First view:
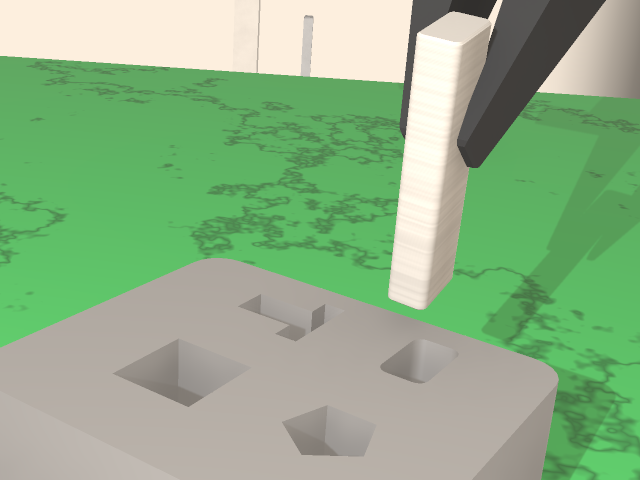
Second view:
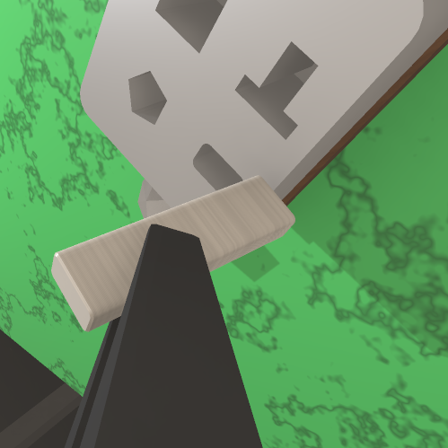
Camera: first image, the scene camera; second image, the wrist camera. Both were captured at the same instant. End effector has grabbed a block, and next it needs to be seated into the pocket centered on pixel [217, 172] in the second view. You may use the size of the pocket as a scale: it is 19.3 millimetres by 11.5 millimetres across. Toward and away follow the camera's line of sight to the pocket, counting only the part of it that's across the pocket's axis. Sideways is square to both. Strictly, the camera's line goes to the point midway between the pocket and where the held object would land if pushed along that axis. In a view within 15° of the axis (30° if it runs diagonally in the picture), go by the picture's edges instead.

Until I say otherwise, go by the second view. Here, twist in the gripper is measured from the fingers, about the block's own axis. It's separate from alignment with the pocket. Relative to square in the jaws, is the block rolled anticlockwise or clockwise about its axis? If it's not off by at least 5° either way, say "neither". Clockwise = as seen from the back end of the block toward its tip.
neither

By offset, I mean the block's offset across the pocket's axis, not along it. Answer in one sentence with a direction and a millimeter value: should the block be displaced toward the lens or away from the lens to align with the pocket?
It should be displaced 16 mm away from the lens.

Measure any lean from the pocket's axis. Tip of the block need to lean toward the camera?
No

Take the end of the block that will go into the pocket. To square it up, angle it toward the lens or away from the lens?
Away from the lens

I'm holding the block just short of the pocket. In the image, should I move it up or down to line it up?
up

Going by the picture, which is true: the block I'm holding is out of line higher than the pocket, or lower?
lower

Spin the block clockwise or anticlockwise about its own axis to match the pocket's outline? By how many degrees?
clockwise, 3°

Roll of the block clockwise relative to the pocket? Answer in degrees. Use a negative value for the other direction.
-3

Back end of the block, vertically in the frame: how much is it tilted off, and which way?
8°, up

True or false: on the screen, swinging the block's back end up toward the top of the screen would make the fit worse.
True
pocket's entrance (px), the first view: (420, 360)
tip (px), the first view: (420, 287)
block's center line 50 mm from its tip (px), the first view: (445, 96)
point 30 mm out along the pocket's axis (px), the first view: (434, 233)
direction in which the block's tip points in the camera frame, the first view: [-0.05, 0.84, 0.54]
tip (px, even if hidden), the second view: (270, 205)
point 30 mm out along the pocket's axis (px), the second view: (156, 206)
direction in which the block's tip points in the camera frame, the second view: [0.81, -0.33, 0.49]
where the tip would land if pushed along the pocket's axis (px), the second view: (282, 196)
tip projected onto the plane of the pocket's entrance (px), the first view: (417, 313)

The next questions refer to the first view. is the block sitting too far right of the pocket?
no

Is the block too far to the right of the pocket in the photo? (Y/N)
N
